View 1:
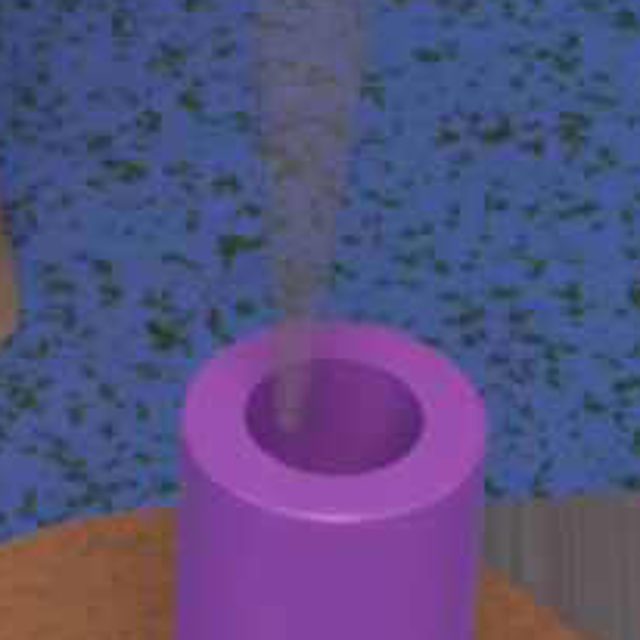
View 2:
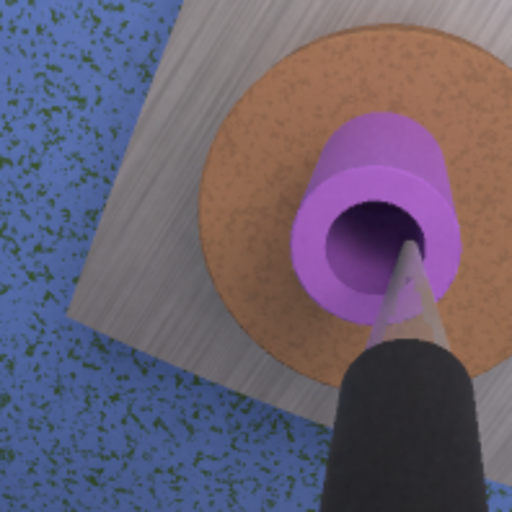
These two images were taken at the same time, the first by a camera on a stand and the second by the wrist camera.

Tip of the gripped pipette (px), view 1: [288, 421]
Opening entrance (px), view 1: [334, 416]
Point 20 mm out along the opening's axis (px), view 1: [345, 240]
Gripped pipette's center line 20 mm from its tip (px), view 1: [299, 239]
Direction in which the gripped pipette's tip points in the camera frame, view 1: [-0.01, 0.78, 0.62]
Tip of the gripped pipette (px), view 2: [410, 247]
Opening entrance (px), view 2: [375, 248]
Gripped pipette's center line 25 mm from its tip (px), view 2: [408, 306]
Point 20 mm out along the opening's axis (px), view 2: [371, 290]
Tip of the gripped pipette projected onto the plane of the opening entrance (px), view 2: [409, 242]
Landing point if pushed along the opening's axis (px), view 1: [287, 442]
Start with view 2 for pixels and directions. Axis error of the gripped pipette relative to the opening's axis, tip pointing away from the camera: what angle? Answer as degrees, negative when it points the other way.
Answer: -1
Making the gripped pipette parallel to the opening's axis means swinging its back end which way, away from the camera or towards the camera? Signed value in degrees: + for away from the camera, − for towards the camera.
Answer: -1
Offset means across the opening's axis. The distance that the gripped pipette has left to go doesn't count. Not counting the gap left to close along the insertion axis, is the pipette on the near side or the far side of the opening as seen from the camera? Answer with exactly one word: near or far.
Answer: near
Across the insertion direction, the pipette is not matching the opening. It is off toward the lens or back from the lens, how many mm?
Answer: Toward the lens, 1.1 mm.
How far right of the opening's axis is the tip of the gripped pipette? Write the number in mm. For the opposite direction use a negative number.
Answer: 5.3
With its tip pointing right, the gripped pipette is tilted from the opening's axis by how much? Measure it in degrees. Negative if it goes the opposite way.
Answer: 1
